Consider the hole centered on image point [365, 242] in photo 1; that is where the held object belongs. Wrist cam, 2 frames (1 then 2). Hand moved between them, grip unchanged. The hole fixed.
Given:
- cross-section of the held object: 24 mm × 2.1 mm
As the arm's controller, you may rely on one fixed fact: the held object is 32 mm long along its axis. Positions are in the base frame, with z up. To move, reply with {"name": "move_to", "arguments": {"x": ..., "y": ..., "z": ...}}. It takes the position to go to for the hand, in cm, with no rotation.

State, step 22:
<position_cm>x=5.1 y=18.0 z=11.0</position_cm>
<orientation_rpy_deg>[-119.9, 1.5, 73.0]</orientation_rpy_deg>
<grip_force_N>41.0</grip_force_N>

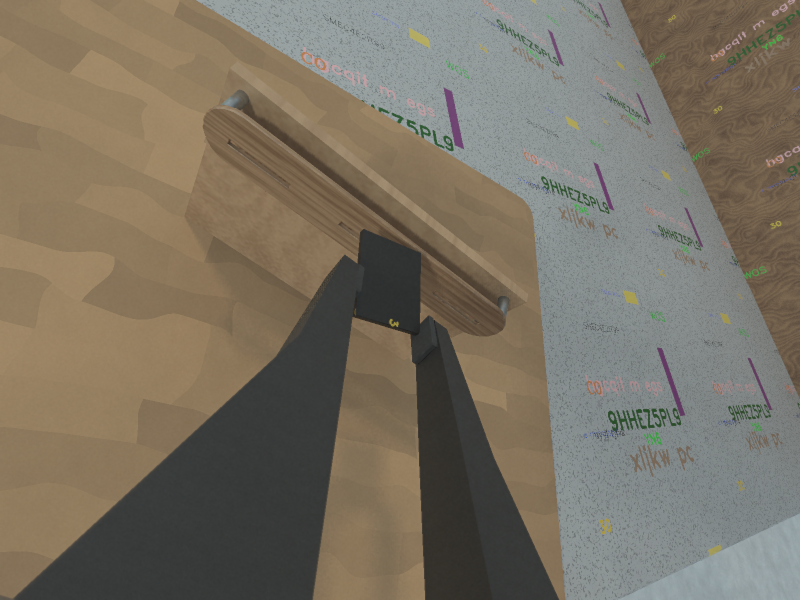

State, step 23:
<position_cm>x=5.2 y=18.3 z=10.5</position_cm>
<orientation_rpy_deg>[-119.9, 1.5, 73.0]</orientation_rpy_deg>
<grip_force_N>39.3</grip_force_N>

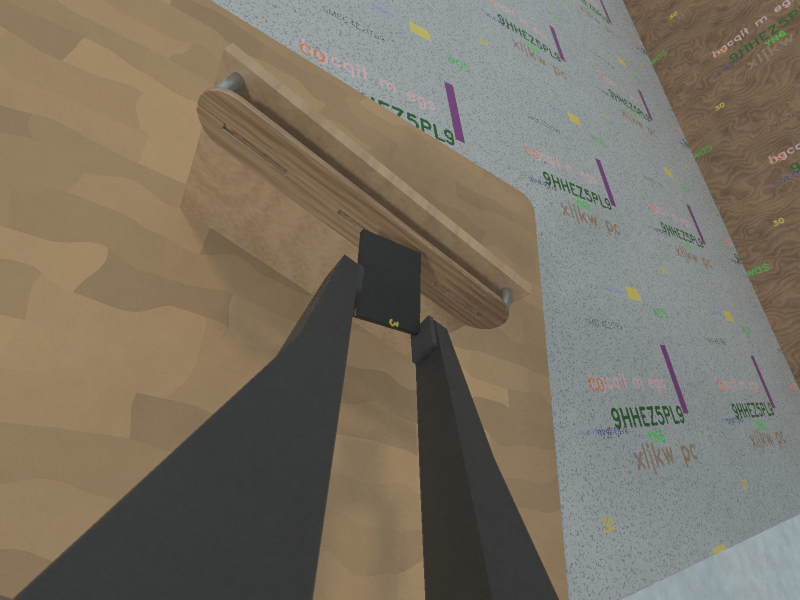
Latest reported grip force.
39.3 N
